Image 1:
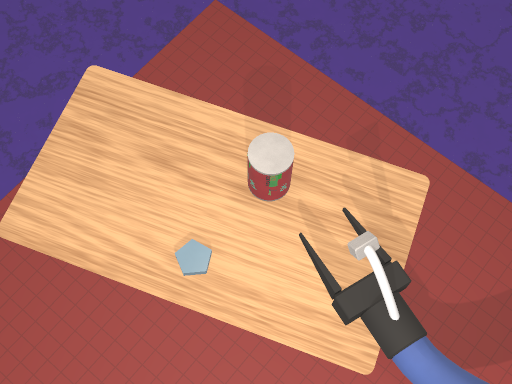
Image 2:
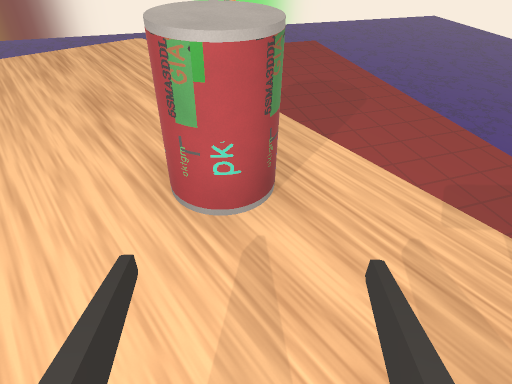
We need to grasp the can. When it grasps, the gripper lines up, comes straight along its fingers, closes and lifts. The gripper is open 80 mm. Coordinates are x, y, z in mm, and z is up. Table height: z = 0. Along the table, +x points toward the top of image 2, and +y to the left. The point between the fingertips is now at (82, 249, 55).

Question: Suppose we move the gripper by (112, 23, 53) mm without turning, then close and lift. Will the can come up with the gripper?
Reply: Yes

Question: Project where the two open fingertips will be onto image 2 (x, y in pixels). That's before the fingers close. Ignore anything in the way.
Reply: (131, 20) and (289, 24)

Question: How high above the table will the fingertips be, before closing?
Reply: 108 mm

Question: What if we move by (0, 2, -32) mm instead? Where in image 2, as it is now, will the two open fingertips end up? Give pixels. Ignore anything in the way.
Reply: (145, 315) and (344, 318)

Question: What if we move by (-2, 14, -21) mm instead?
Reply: (107, 303) and (318, 307)

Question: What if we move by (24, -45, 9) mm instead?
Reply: (265, 200) and (472, 204)
